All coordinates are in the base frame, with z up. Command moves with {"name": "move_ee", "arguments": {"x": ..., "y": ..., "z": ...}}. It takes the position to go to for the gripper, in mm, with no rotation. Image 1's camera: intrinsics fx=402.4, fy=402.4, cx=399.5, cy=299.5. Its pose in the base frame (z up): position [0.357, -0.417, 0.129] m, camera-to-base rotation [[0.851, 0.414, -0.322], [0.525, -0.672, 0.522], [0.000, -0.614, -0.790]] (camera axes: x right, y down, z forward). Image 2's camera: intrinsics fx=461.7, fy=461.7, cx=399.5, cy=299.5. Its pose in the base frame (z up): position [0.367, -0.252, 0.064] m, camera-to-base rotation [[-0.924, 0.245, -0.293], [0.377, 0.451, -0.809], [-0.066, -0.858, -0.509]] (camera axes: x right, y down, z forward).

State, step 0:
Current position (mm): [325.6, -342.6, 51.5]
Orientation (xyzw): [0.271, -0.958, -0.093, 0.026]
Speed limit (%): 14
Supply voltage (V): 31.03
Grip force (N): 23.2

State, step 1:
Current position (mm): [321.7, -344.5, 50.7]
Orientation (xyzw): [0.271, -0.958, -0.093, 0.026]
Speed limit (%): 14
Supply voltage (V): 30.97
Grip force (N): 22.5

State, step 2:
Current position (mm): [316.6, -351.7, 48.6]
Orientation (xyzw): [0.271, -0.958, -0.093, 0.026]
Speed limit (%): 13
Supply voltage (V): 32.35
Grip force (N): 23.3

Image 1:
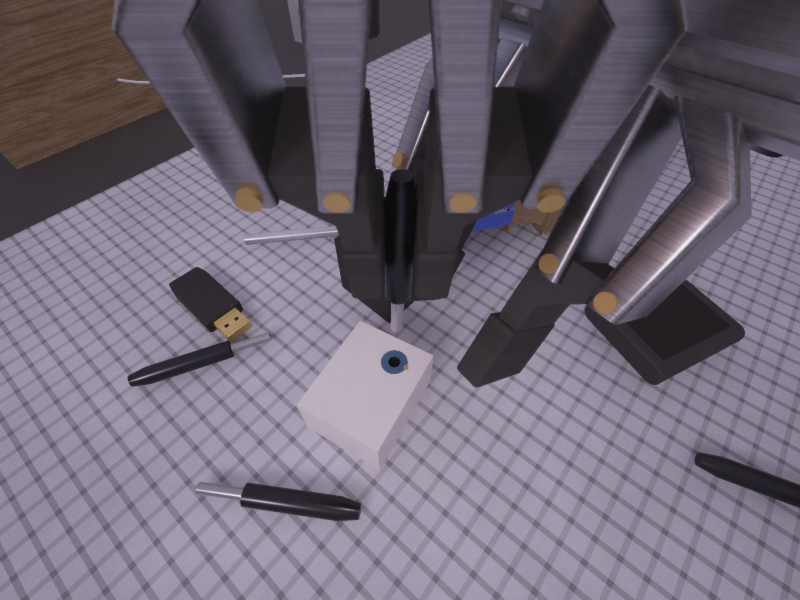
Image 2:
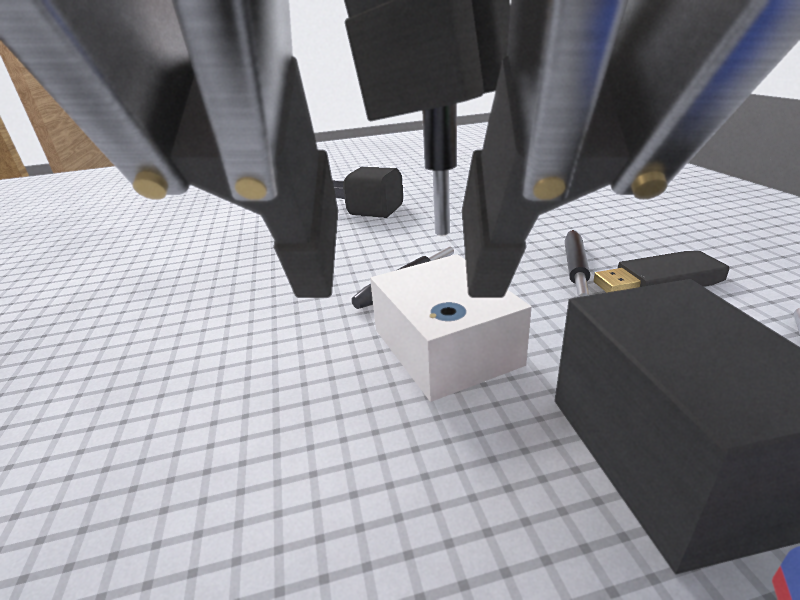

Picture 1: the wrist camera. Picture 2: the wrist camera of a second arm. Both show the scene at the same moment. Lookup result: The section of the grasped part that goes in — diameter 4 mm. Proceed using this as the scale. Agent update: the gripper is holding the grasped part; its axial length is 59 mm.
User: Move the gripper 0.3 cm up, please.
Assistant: {"name": "move_ee", "arguments": {"x": 316.6, "y": -351.7, "z": 51.6}}
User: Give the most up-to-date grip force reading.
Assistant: 23.3 N
